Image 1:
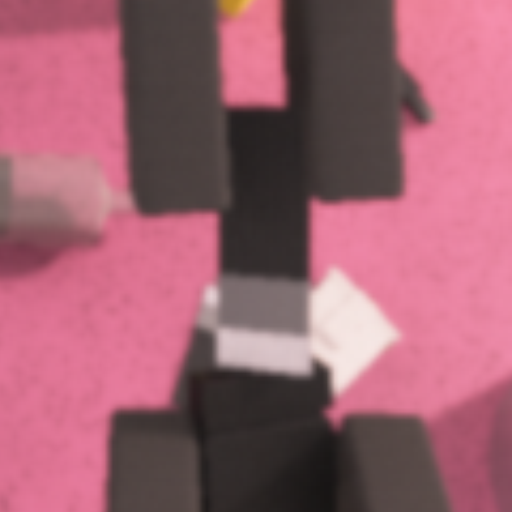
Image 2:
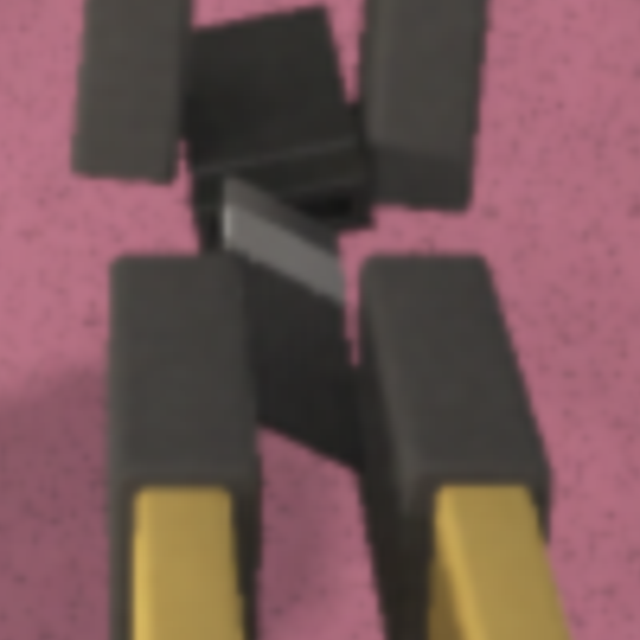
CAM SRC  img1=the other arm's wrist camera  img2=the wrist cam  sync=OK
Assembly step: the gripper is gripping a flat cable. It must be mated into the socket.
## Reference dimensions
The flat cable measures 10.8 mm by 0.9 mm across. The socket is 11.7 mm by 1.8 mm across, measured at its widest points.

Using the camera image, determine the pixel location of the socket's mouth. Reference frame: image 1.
(259, 368)
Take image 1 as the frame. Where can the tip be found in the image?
(264, 368)
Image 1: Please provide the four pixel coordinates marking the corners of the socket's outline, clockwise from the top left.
(207, 373), (305, 358), (311, 362), (212, 377)
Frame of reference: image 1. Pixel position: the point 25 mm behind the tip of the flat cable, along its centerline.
(262, 140)
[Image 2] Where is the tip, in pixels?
(281, 208)
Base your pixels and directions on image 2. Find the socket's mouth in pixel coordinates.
(284, 220)
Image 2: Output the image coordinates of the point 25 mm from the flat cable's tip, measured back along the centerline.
(296, 405)
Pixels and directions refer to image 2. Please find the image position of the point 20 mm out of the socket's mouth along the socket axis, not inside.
(308, 372)
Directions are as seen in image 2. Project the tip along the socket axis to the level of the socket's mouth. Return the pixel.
(281, 205)
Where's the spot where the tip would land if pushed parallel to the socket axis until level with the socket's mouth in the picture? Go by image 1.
(264, 371)
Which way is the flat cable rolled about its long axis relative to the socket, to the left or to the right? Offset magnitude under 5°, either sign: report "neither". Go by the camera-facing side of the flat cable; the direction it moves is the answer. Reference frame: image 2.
right
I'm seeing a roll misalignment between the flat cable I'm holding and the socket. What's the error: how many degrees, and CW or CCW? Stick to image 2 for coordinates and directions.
42° CW
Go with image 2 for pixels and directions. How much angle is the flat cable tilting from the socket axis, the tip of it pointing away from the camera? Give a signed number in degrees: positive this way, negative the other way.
0
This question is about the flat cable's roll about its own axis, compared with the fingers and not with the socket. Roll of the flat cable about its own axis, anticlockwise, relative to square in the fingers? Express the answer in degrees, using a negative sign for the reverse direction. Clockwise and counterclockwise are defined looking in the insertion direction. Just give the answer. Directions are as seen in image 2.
-29
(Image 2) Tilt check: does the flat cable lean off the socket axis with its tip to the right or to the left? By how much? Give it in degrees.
right, 3°
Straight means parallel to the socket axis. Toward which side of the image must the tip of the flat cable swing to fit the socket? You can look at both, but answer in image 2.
Left
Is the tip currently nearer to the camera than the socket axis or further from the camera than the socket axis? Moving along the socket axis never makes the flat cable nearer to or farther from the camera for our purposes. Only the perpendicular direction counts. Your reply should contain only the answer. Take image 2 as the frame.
nearer
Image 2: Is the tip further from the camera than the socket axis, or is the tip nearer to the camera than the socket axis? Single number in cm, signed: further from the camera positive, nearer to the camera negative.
-0.15
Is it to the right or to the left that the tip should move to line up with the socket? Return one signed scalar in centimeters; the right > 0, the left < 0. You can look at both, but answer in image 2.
0.00
